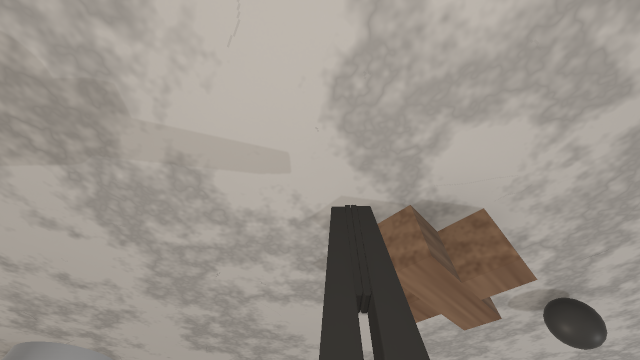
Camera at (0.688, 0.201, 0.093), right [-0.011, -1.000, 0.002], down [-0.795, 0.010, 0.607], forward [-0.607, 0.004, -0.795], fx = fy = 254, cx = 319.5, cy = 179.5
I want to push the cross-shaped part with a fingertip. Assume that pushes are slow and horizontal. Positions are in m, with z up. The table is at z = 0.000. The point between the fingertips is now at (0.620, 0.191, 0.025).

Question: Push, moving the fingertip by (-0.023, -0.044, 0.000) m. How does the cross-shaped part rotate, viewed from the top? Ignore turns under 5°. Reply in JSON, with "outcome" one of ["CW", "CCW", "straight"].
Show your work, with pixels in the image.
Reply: The push goes from (349, 214) to (448, 251).
In the image, it goes mostly right.
The center of mass is at (439, 271). Projected to the push's height, it's at (446, 290).
The push's line passes above the center of mass.
Pushing right, above the center of mass, turns it clockwise.
Answer: {"outcome": "CW"}
